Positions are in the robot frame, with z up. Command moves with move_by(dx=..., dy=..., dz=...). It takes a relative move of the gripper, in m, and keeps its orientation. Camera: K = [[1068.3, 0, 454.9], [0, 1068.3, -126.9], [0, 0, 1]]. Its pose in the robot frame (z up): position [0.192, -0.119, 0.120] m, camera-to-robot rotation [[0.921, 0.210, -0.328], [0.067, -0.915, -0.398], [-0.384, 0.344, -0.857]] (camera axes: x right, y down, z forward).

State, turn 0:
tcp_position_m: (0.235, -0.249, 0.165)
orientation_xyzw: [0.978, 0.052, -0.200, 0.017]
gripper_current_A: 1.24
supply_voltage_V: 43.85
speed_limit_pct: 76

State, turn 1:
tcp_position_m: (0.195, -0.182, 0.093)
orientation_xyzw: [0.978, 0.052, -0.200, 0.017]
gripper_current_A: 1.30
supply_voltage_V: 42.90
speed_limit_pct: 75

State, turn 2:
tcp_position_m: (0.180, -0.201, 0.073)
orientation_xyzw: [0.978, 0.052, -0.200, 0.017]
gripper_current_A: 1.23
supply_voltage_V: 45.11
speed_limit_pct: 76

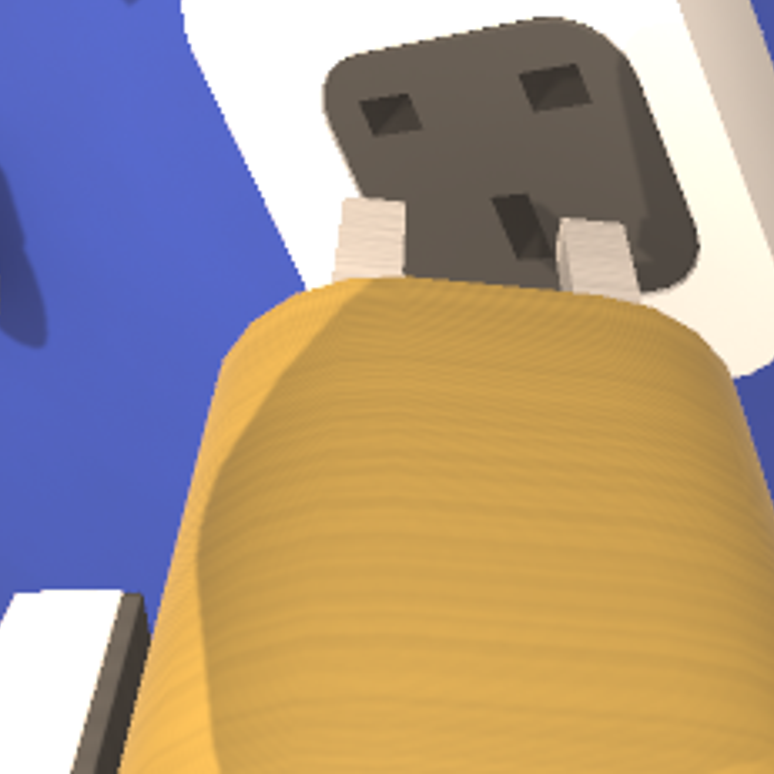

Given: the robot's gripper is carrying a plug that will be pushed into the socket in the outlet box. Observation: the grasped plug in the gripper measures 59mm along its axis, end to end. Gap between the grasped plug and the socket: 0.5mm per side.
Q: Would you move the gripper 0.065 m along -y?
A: move_by(dx=0.000, dy=-0.065, dz=0.000)
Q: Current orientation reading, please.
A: [0.978, 0.052, -0.200, 0.017]
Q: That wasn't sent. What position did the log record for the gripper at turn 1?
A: (0.195, -0.182, 0.093)
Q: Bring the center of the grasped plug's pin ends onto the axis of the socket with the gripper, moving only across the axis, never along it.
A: move_by(dx=-0.003, dy=0.004, dz=0.000)
